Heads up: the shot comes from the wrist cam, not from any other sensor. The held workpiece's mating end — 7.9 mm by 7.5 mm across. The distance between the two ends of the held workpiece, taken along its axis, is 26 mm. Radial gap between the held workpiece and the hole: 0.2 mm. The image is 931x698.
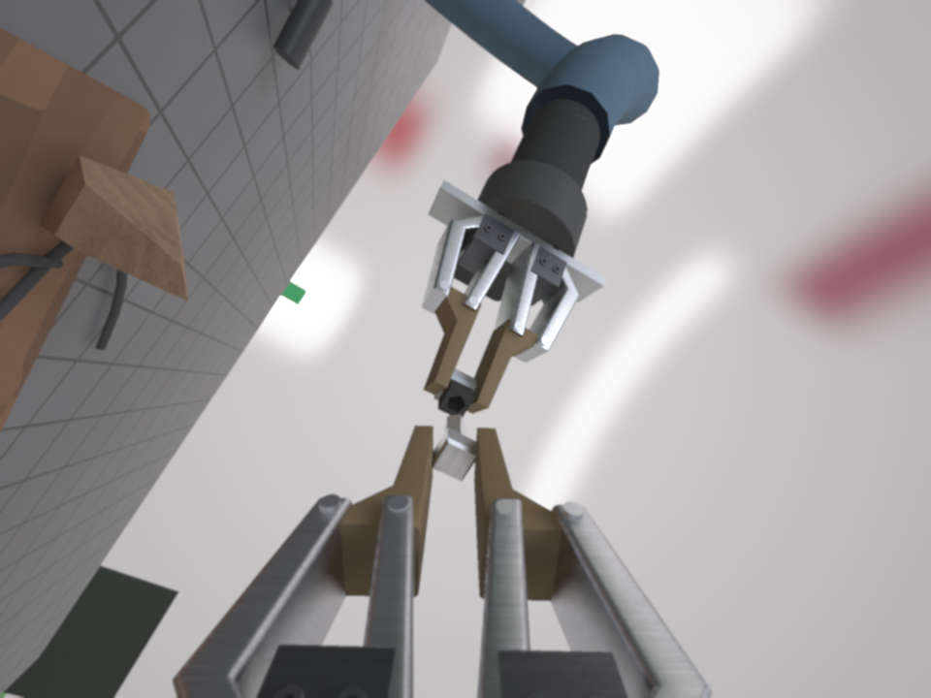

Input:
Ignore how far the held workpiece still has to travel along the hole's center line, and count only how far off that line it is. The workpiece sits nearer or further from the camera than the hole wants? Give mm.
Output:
Nearer, 4.1 mm.
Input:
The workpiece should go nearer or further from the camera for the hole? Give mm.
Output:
Further, 4.1 mm.
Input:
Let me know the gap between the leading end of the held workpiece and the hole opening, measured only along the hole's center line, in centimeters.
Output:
2.55
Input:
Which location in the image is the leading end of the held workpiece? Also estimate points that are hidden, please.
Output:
[454, 423]
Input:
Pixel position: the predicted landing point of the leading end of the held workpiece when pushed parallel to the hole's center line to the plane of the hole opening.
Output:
[453, 395]
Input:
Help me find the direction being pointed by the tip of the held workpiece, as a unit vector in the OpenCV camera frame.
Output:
[-0.02, -0.28, 0.96]
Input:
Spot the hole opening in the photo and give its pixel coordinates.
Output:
[456, 403]
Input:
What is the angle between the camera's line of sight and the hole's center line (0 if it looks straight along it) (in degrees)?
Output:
25
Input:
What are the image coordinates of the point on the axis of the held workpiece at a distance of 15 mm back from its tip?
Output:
[454, 443]
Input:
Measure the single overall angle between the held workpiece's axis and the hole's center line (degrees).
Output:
2
